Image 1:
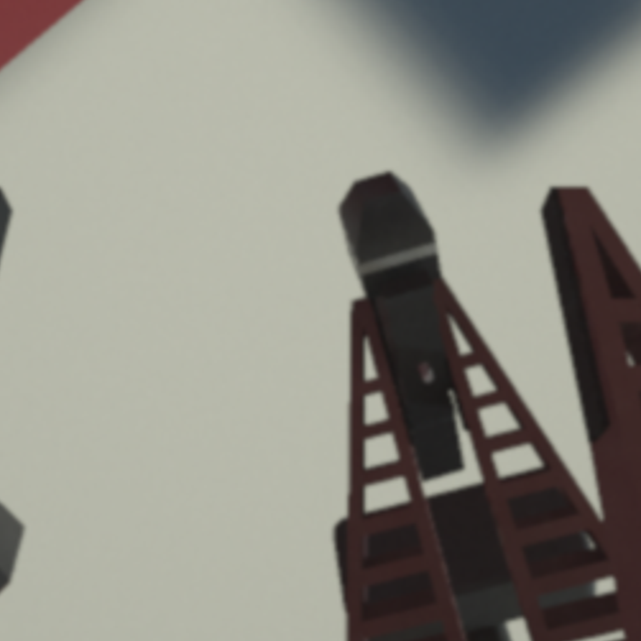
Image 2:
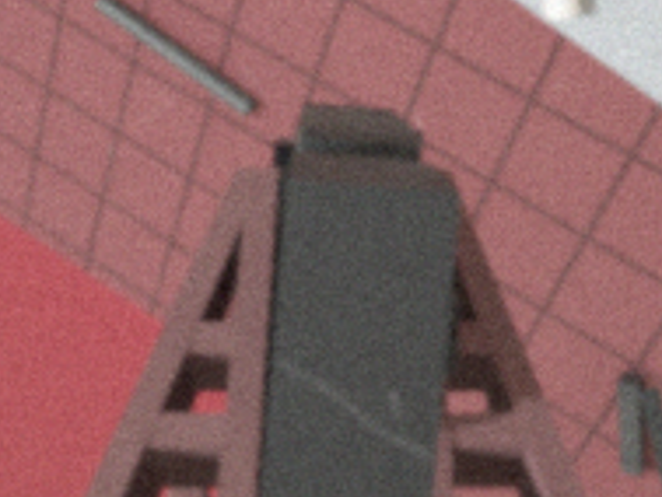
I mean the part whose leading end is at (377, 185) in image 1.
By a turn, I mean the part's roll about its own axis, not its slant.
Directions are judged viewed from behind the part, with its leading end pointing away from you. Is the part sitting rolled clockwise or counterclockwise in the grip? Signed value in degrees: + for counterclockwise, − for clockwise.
-5.0
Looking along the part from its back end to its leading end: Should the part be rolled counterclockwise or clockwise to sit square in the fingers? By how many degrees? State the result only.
Counterclockwise, 5.0°
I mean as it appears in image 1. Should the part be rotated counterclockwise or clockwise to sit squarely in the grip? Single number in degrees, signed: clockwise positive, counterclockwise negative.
5.0
